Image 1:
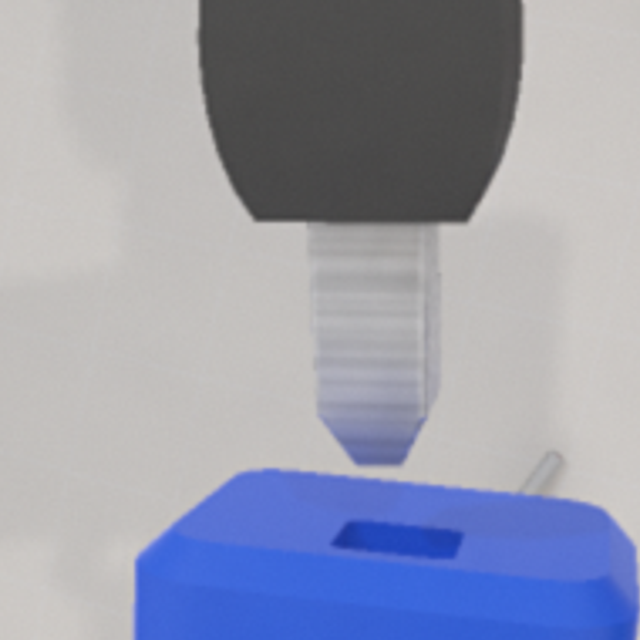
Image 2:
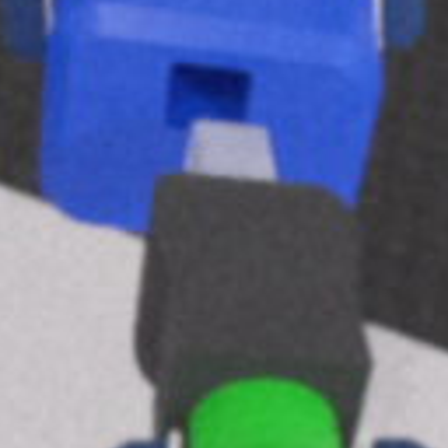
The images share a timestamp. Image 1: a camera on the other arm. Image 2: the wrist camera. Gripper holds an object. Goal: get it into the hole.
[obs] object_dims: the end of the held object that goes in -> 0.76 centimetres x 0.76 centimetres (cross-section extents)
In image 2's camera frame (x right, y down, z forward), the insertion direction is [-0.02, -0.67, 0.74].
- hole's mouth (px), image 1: [399, 539]
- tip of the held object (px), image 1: [381, 458]
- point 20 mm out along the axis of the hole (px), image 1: [422, 249]
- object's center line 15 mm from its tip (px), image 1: [375, 242]
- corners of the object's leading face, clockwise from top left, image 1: [362, 449], [409, 451], [401, 467], [353, 465]
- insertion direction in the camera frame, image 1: [-0.08, 0.96, 0.28]
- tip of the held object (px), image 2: [222, 137]
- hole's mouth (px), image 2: [207, 99]
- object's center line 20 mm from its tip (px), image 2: [236, 242]
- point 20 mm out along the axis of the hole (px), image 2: [200, 223]
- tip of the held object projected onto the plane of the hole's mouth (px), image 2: [223, 105]
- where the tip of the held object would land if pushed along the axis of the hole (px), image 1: [376, 534]
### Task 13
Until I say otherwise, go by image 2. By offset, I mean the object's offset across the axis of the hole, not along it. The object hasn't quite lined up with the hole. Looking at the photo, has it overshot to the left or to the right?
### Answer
It has overshot to the right.
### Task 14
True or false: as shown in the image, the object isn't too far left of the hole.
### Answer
True
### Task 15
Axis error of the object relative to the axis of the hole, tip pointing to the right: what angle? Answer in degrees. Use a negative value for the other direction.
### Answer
-5
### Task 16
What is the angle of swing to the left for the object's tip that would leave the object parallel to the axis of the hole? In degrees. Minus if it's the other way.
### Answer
-5
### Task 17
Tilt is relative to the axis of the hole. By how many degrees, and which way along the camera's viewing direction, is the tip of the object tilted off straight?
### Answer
9° away from the camera
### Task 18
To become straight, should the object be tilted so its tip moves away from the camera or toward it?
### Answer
It should be tilted so its tip moves toward the camera.
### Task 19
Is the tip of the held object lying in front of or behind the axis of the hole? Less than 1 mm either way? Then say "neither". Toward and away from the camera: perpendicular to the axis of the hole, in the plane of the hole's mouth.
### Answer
neither
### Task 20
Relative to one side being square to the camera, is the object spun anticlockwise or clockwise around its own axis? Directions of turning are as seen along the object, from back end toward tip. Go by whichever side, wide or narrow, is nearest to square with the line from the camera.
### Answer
clockwise
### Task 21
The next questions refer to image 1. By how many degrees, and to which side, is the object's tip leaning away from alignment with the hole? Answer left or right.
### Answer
5 degrees, right
